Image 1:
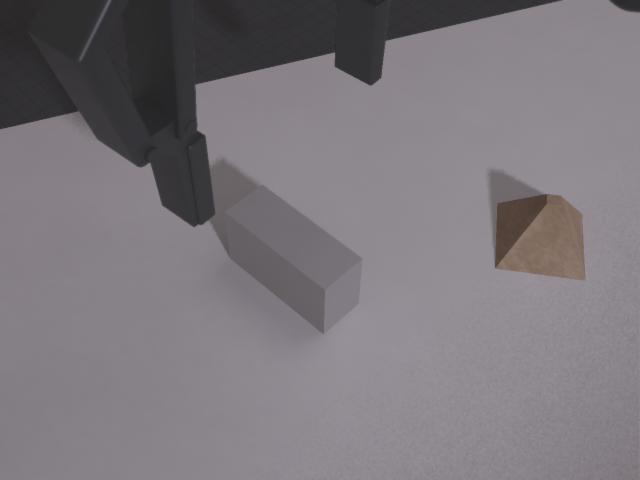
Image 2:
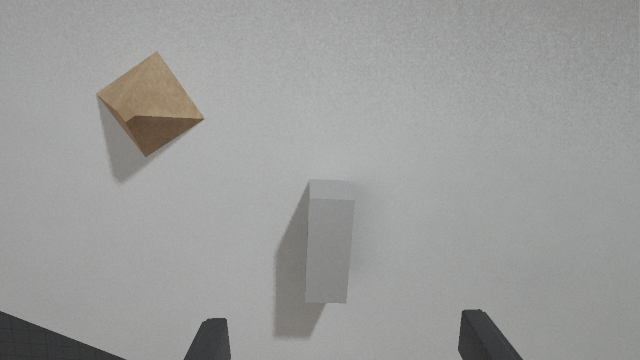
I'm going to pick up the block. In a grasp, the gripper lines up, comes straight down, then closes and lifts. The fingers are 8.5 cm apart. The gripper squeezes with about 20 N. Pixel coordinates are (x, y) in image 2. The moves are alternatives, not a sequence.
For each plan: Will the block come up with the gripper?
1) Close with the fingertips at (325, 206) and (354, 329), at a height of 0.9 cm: No.
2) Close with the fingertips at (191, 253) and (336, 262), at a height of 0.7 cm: No.
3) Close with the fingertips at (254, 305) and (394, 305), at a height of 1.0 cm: No.
